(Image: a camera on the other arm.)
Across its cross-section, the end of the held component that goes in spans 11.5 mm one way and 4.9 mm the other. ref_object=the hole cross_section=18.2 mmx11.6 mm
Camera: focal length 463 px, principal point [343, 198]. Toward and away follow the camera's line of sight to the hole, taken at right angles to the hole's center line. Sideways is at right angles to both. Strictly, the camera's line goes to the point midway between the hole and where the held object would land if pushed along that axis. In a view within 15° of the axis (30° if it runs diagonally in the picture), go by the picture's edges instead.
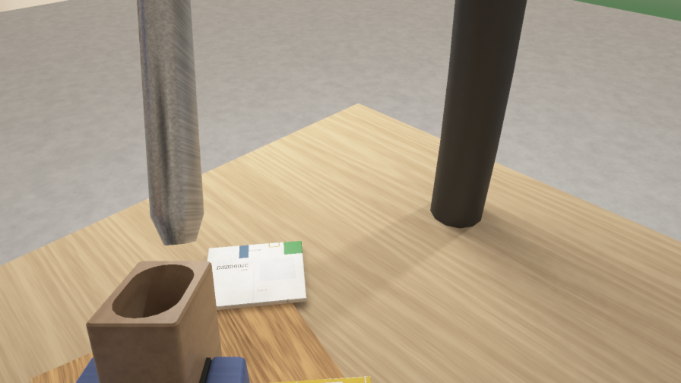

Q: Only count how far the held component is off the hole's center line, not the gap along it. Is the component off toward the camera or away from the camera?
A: toward the camera
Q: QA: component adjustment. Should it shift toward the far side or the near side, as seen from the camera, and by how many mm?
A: Far side, 17.6 mm
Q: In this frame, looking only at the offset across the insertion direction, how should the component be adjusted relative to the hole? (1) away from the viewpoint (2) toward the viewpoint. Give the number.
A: 1
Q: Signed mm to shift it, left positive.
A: 4.7 mm
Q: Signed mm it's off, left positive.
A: -4.7 mm
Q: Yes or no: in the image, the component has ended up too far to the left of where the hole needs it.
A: No
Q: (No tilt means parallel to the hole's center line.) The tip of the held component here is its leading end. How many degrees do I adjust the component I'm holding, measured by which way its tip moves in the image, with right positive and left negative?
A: 5°
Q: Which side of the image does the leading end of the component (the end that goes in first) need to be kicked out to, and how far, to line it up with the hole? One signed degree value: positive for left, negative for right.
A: -5°
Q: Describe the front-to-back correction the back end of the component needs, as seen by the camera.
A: Leaning toward the camera
